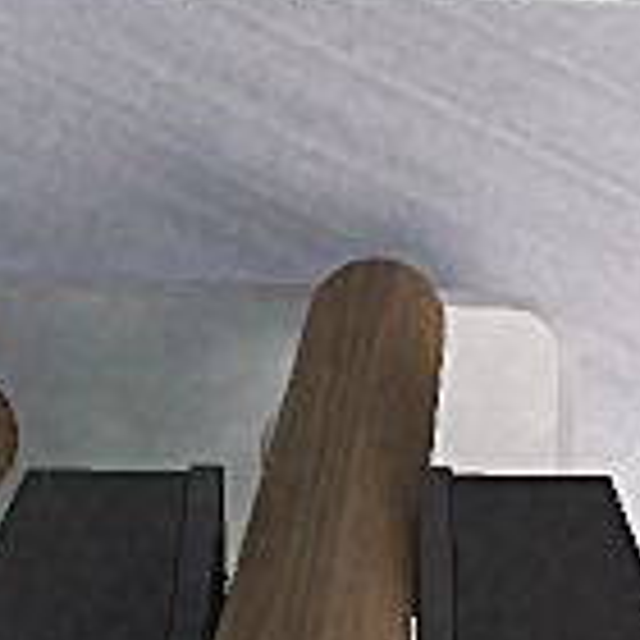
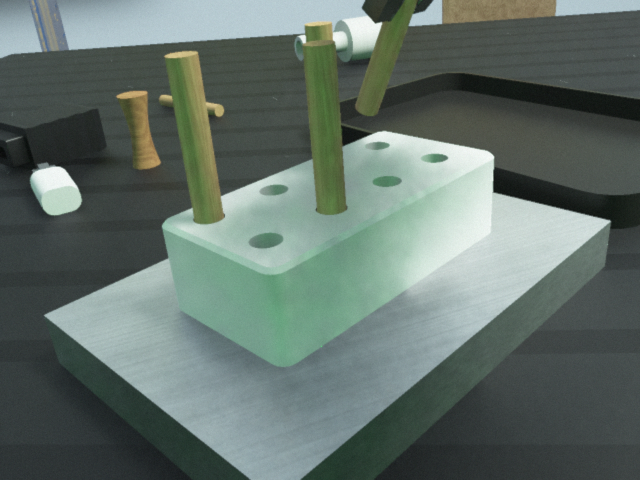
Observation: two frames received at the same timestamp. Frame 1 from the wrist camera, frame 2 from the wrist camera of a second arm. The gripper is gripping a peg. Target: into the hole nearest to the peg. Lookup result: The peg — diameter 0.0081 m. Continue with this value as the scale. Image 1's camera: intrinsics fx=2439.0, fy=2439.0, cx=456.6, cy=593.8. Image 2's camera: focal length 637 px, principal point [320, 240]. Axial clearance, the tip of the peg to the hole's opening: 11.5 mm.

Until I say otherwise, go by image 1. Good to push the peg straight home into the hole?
Not yet. Tilt the peg's rear end 3.1° right and 26.6° up in the image, pivoting on its tip. Move the peg 3 mm left and 6 mm down in the image. Then slide it straight in.
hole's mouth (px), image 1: [329, 454]
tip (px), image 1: [376, 325]
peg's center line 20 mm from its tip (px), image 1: [353, 444]
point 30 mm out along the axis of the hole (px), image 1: [315, 391]
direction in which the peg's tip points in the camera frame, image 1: [0.03, -0.40, 0.91]
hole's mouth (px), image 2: [377, 145]
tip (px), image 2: [366, 108]
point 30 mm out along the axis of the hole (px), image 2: [373, 57]
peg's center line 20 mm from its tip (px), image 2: [383, 58]
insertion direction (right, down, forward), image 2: [0.08, 0.89, 0.44]
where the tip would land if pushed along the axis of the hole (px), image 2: [368, 140]
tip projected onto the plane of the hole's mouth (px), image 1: [377, 354]
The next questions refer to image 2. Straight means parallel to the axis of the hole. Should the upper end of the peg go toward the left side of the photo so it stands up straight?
Yes
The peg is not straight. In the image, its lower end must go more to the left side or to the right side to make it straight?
right
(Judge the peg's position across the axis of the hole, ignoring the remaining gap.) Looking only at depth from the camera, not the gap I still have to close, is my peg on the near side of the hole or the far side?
It's on the far side.
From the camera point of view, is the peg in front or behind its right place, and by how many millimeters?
Behind, 6 mm
